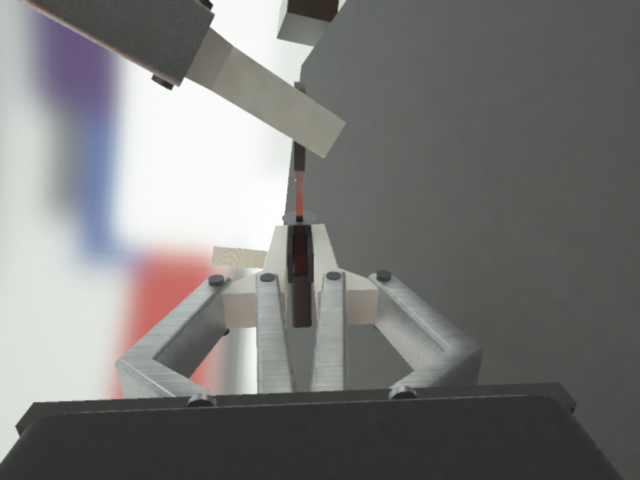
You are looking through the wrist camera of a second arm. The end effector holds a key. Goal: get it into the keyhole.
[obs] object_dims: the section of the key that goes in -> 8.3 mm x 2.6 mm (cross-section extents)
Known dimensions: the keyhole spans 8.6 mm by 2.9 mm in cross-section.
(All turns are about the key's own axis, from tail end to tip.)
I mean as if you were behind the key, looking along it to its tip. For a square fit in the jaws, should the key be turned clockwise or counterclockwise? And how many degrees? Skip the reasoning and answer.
17° counterclockwise
